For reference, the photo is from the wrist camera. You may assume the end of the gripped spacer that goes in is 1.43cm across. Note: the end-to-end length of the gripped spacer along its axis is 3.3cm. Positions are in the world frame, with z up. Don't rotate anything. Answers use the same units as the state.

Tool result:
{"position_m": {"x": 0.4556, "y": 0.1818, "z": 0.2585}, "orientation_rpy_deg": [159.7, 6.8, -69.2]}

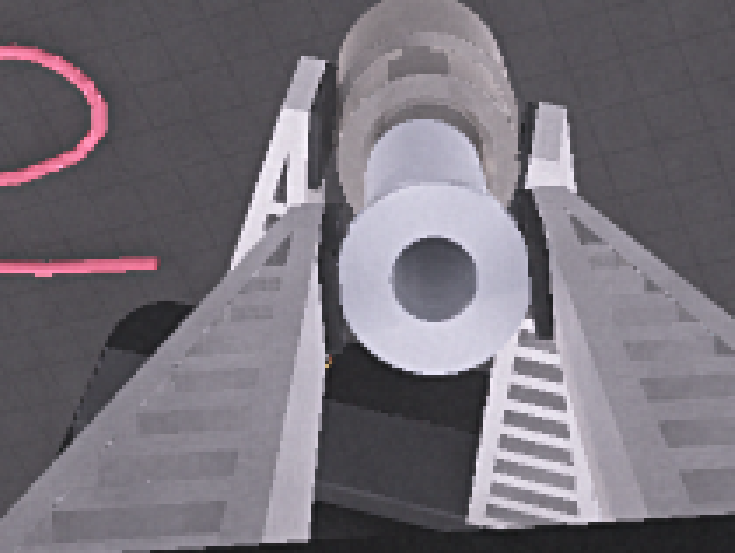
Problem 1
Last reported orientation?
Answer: [159.7, 6.8, -69.2]
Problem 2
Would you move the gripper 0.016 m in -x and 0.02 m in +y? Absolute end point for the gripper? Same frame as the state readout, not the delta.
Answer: {"x": 0.4396, "y": 0.2018, "z": 0.2585}
